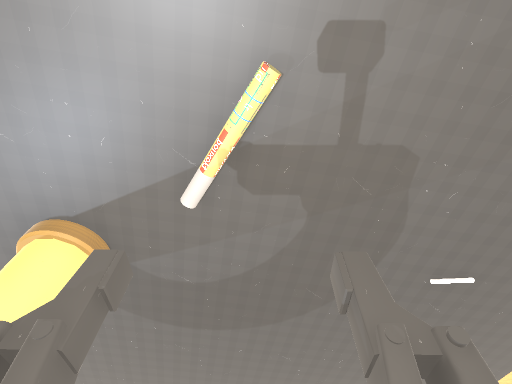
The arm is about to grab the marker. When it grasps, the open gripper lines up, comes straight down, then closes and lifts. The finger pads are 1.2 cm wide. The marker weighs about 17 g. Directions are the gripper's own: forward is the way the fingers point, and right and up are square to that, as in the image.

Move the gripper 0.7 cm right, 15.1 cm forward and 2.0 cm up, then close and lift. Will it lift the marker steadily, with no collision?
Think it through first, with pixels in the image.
Open fingertips: (210, 91) and (303, 91)
Their height above the table: 0.5 cm
Way in: clear.
The fingers overlap it by 1.1 cm from their tips.
Width at the pads: 2.5 cm
Once gripped, the pads press on it head-on.
Weight: about 17 g
Center of mass: (224, 144), 5.0 cm horizontally from the middle of where it's gripped
The pads can hold that.
Answer: Yes.

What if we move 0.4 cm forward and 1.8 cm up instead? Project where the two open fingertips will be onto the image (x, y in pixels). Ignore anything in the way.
(121, 214) and (337, 215)

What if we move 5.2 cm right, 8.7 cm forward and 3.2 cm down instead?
(269, 196) and (375, 197)
